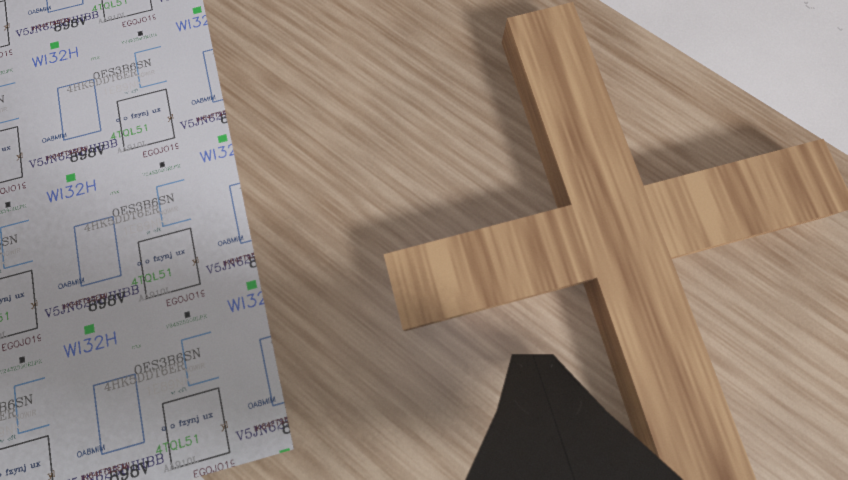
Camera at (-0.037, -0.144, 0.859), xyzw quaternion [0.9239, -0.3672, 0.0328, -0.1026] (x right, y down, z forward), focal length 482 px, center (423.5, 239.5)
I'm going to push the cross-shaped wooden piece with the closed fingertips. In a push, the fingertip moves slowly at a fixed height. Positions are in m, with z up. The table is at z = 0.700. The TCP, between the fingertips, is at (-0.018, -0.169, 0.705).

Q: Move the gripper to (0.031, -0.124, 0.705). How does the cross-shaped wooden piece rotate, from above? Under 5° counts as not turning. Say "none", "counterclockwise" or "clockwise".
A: clockwise

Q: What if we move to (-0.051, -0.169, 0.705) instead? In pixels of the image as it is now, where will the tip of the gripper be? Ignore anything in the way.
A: (454, 438)

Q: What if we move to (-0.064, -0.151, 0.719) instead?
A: (375, 432)
